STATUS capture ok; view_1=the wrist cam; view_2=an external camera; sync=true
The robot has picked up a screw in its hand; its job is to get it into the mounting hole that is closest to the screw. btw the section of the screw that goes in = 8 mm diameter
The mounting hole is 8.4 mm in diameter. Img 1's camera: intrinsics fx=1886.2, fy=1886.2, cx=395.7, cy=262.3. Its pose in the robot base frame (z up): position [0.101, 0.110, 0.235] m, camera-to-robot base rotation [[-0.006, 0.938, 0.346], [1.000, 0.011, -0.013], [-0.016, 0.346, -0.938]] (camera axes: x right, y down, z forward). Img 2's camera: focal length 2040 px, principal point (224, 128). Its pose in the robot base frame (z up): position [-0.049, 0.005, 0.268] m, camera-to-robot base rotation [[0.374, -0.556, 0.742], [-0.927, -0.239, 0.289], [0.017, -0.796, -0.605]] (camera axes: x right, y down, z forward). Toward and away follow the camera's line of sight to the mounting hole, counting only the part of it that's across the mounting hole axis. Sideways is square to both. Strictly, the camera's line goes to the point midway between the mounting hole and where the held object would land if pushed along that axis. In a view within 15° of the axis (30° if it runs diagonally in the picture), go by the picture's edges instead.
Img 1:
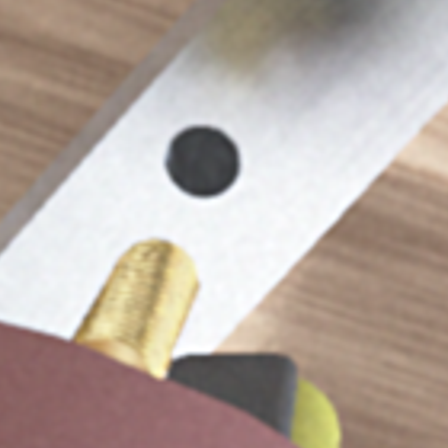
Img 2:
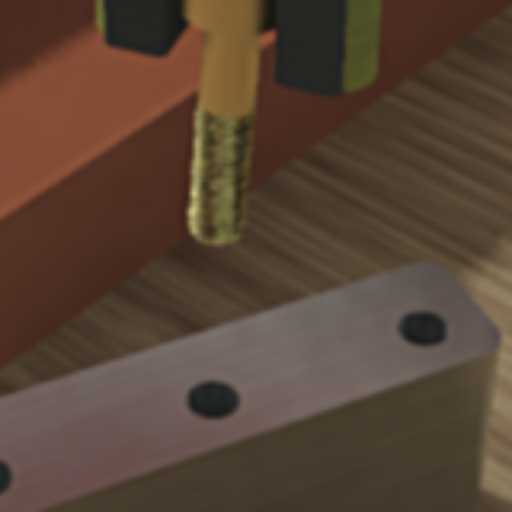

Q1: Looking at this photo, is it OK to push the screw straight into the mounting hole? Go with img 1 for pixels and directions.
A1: Not yet. Tilt the screw's tail end 2.5 degrees to the right, pivoting on its leading end. Then slide it straight in.
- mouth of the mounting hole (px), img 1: (202, 162)
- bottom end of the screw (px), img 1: (158, 277)
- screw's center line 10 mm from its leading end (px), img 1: (136, 319)
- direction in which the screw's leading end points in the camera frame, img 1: [0.06, -0.35, 0.94]
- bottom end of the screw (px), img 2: (216, 227)
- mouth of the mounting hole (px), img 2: (213, 400)
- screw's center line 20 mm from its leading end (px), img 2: (225, 117)
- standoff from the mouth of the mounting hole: 34.7 mm
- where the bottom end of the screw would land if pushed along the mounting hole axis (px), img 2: (213, 400)
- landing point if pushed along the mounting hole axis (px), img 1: (202, 161)
